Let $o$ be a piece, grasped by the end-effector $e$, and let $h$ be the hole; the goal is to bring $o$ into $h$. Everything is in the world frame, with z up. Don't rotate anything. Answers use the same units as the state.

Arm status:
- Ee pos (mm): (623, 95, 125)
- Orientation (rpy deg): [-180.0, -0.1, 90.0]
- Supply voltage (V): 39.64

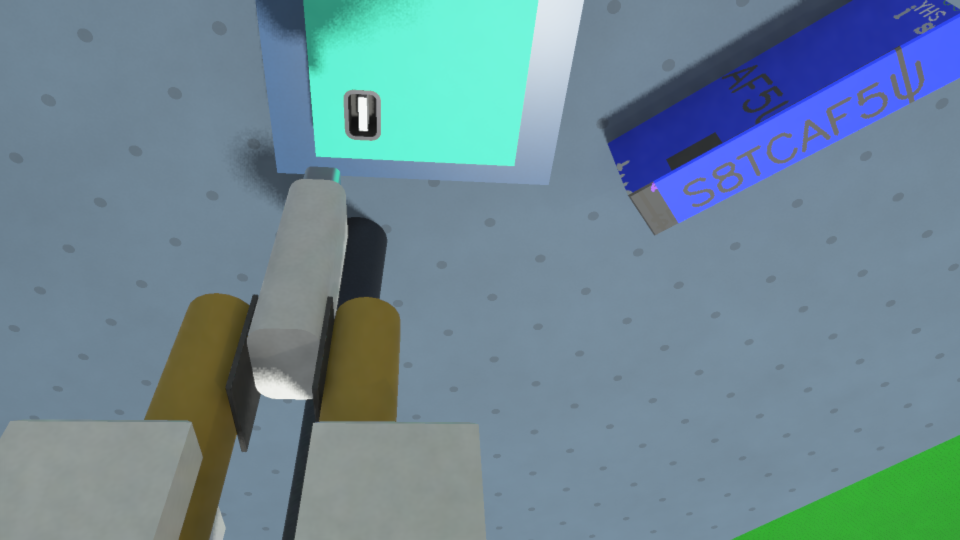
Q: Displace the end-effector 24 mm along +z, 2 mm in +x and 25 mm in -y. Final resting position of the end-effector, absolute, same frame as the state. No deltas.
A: (625, 70, 149)

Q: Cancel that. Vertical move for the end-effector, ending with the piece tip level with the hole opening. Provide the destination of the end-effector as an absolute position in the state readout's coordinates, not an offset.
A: (623, 95, 81)
